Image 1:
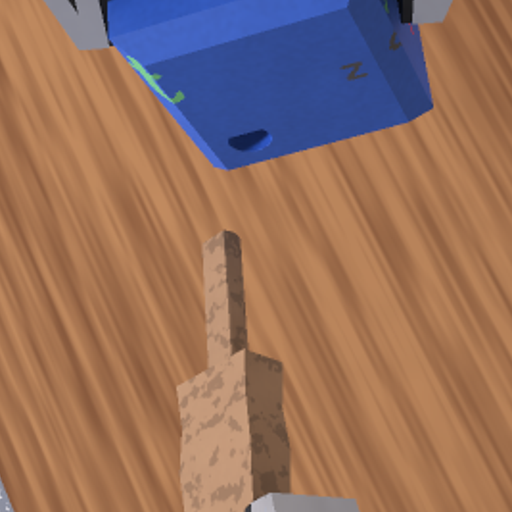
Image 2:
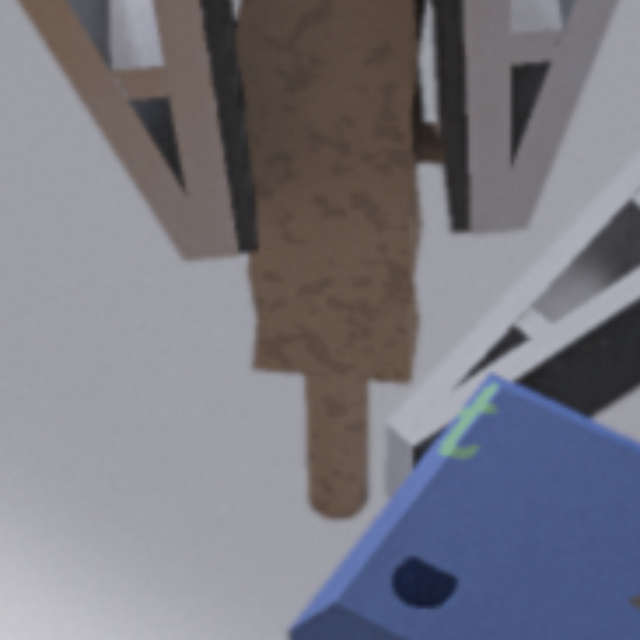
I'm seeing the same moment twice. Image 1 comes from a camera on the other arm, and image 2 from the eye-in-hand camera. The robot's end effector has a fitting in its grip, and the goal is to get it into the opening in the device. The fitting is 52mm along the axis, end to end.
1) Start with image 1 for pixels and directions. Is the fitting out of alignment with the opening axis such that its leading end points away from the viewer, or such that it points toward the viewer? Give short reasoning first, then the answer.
Leading end at [220, 240]
20 mm back along its center line: [232, 433]
If it were straight, that would be at [236, 438]
The difference has a component of 4.3 px toward the viewer
At about 3.91 px/mm, that's 4.3 / 3.91 = 1.1 mm
Its tail end leans asin(1.1 / 20) = 3° that way, so its leading end points away from the viewer
Final answer: Away
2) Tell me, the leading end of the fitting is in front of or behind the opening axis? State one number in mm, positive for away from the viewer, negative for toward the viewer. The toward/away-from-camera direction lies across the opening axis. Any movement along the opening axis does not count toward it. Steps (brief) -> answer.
Image 1: leading end at [220, 240], opening at [249, 140]
Image 2: leading end at [338, 497], opening at [424, 581]
Let g be the gap along the axis, d the offset away from image 1's camera, and s the offset to the right in image 1
s ≈ -3.7 mm
In image 1 it looks 9.4 mm out along the axis: 0.85 g + 0.53 d + 0.01 s = 9.4
In image 2 it looks 5.4 mm out along the axis: 0.55 g - 0.51 d - 0.66 s = 5.4
Solving: g = 8.8 mm, d = 3.7 mm
Final answer: 3.7
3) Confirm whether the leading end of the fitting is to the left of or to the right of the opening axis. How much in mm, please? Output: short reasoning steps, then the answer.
Leading end at [220, 240], opening at [249, 140]
Gap along the axis ≈ 8.8 mm
Pushed straight in, it lands at [214, 163]
Its miss has a component of 36.8 px to the left
Scale that way ≈ 9.96 px/mm
Offset = 36.8 / 9.96 = 3.7 mm
Final answer: 3.7 mm left
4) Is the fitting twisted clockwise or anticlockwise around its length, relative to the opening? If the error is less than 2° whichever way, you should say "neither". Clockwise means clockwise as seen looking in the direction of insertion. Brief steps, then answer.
Across its leading end, its midline runs from [209, 235] to [232, 244]
Matched to the opening, that would run from [215, 232] to [226, 247]
So it's rolled about 26° anticlockwise
Final answer: Anticlockwise
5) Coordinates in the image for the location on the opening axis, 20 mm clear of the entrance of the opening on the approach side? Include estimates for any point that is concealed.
[267, 326]
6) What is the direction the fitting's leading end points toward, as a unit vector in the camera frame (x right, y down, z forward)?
[-0.09, -0.79, 0.60]
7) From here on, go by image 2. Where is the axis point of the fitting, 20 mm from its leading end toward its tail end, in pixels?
[335, 280]
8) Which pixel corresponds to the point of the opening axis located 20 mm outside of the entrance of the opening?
[419, 393]
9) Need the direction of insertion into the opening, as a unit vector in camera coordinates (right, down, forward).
[0.04, 0.63, 0.77]
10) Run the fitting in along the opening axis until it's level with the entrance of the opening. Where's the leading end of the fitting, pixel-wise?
[343, 575]
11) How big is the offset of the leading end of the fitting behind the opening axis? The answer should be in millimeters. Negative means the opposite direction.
0.8
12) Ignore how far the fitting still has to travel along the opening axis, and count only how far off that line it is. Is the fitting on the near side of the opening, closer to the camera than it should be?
No
